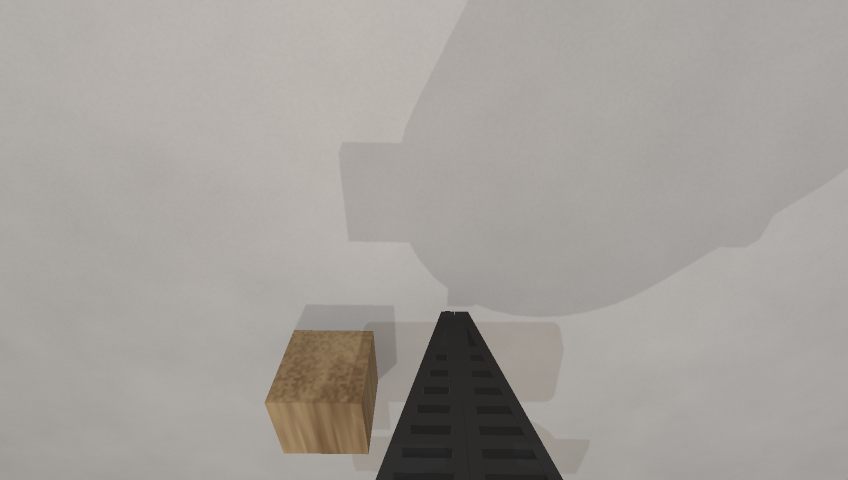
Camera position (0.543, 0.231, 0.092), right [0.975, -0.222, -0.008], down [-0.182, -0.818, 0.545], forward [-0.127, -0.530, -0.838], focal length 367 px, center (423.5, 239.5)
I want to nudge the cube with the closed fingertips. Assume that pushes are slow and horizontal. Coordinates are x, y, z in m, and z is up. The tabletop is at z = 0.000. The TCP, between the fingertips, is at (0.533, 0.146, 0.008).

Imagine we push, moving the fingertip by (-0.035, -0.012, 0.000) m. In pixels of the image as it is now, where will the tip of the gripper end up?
(361, 361)

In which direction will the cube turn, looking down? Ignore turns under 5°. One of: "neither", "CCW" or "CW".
CCW

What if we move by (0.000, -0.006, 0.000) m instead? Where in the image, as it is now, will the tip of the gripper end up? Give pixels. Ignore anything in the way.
(457, 334)

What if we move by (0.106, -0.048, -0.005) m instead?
(766, 357)

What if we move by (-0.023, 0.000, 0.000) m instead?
(385, 331)
